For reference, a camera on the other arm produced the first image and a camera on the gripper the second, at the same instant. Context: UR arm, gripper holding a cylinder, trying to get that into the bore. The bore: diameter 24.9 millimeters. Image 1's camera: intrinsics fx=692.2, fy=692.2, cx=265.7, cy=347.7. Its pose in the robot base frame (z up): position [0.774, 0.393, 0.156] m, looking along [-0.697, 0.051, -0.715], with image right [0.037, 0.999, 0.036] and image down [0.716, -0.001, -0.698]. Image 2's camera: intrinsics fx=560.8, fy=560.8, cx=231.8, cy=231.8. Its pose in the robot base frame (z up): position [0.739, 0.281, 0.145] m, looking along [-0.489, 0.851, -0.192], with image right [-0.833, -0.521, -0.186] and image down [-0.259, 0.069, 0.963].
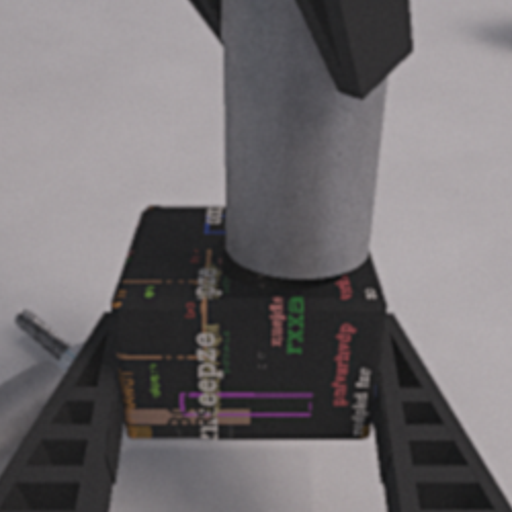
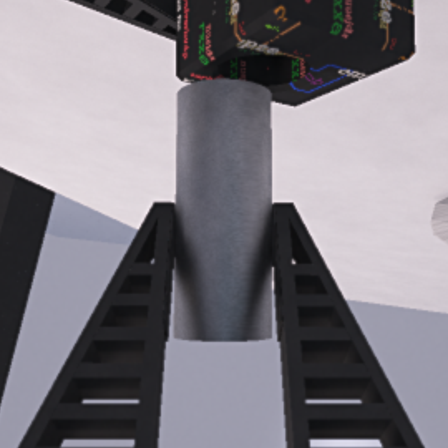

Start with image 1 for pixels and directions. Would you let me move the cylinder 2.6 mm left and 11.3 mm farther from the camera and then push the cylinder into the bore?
Yes. It's already straight, so go ahead.
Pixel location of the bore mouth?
(283, 254)
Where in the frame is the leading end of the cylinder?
(297, 244)
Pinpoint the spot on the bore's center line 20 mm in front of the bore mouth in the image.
(286, 151)
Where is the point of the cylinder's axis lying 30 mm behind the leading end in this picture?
(306, 60)
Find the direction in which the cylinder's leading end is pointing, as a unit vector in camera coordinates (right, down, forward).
[-0.02, 0.83, 0.56]
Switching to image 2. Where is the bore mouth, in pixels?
(263, 75)
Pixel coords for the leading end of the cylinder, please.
(224, 96)
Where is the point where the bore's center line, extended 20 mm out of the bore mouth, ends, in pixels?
(264, 148)
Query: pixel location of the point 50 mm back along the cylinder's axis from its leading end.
(223, 289)
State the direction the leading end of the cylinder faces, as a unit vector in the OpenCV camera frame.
[0.00, -1.00, 0.10]
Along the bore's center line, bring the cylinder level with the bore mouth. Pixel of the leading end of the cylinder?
(224, 68)
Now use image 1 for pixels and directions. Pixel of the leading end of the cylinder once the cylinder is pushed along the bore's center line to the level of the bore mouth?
(295, 283)
